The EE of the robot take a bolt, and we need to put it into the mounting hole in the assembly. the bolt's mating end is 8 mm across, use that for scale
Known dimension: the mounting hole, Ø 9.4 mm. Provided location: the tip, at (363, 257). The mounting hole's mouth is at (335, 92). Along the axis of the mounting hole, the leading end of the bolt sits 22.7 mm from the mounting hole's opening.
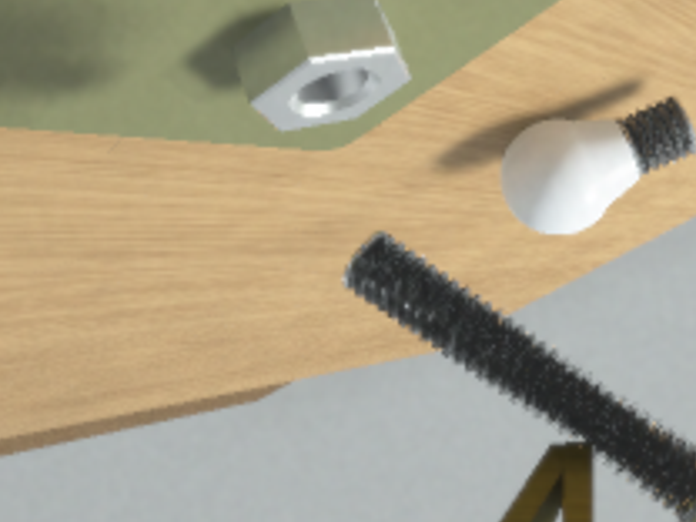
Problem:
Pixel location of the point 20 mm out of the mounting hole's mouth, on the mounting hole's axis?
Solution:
(388, 236)
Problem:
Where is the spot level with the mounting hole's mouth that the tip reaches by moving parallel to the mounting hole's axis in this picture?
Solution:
(300, 85)
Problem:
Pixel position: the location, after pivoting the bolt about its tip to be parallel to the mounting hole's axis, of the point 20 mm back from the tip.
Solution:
(424, 425)
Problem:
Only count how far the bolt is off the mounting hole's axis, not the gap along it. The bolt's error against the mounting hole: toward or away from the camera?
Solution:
Toward
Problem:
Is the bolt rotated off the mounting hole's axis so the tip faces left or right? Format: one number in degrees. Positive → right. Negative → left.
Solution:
-33
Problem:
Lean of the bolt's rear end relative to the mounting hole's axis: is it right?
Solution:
Yes
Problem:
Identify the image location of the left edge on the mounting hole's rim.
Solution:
(298, 104)
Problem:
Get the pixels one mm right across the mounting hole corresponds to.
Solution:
8.2
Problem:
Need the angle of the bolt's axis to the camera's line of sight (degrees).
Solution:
74
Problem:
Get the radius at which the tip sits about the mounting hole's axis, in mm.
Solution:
6
